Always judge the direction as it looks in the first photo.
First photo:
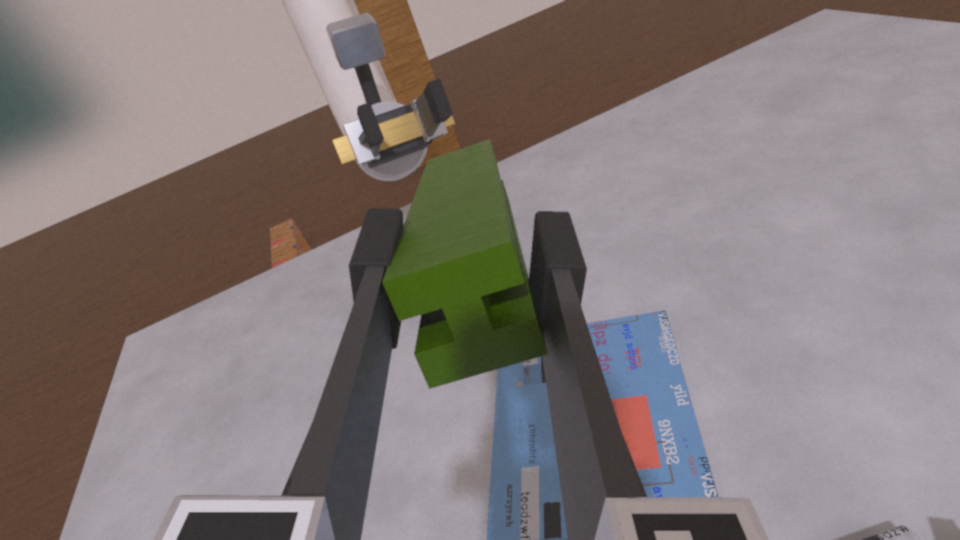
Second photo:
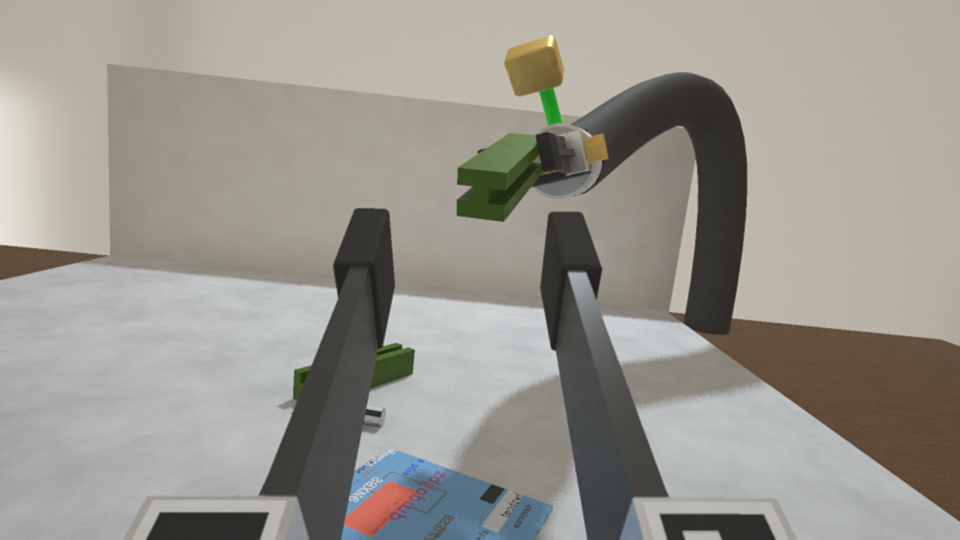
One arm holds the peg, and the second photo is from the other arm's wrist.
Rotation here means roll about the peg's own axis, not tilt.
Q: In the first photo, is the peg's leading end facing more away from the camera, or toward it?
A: Away
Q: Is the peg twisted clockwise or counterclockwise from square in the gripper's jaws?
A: Counterclockwise
